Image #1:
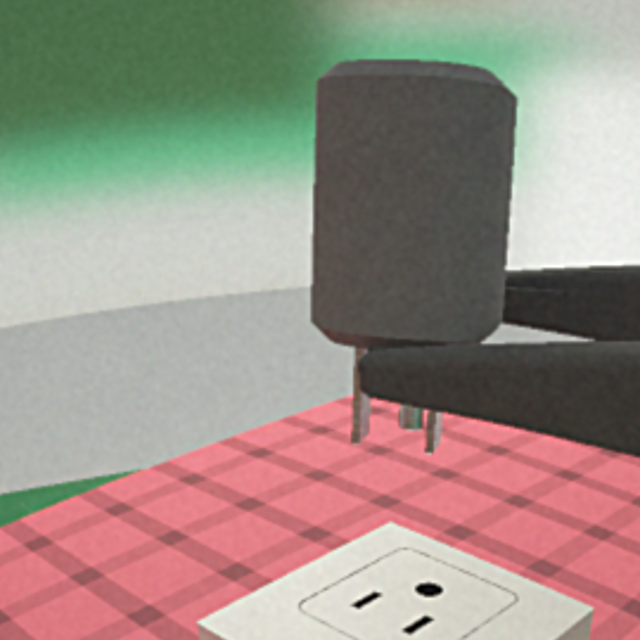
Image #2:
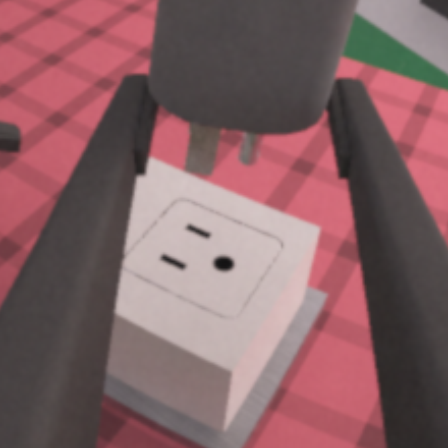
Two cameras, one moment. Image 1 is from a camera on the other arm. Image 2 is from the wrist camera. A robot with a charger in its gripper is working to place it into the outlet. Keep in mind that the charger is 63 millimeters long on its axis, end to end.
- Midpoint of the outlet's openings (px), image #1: (409, 601)
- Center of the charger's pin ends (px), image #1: (403, 436)
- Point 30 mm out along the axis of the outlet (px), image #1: (412, 455)
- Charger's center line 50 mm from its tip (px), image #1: (418, 149)
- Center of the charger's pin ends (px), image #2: (221, 156)
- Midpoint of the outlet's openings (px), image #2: (203, 254)
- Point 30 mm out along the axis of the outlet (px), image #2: (209, 169)
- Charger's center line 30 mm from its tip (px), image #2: (245, 48)
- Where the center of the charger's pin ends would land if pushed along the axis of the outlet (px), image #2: (214, 248)
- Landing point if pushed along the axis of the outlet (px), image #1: (400, 592)

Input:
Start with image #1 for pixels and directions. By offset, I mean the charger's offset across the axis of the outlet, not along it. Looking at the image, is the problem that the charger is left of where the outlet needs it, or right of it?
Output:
It's left of it.

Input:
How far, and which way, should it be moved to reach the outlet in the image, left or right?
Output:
2 mm right

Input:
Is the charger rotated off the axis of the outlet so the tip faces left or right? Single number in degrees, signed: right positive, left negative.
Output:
-3

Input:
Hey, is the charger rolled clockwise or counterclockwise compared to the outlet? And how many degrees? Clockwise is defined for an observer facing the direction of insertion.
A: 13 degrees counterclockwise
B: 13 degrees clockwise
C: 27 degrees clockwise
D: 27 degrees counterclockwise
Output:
D

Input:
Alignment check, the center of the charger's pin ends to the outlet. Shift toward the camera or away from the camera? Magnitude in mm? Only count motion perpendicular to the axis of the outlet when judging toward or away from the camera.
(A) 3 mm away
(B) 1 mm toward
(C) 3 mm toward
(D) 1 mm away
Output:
C

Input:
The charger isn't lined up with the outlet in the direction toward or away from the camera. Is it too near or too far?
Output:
Too far
